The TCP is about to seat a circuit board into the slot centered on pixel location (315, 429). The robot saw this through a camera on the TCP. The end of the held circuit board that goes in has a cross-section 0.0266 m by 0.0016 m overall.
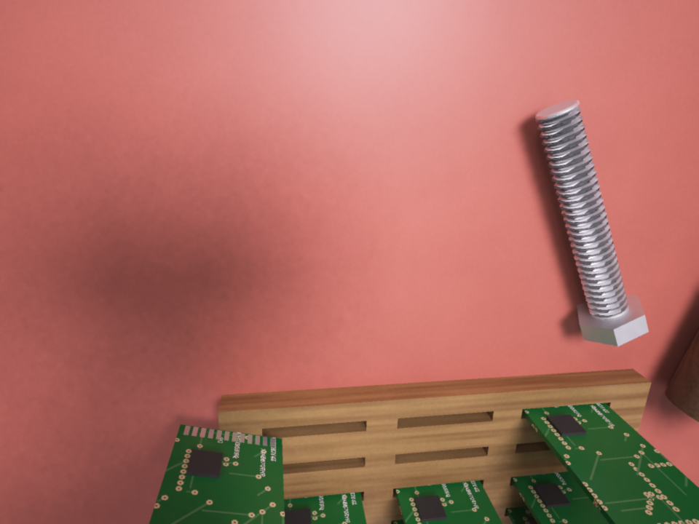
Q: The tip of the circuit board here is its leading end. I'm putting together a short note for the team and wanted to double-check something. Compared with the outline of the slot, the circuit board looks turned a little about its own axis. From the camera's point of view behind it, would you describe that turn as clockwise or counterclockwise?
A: Clockwise
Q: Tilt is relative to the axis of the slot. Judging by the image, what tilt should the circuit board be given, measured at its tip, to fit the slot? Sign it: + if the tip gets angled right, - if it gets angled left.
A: 2°
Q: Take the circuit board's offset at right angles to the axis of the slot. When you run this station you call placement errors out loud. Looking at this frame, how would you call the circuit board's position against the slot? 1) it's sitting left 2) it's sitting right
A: 1
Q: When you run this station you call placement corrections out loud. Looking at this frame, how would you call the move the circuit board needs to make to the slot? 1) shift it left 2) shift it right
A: 2
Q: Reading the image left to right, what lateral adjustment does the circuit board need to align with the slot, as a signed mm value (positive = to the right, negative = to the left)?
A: +22 mm
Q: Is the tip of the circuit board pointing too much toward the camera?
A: No
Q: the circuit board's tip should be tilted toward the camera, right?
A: yes
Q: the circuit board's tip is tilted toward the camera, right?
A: no
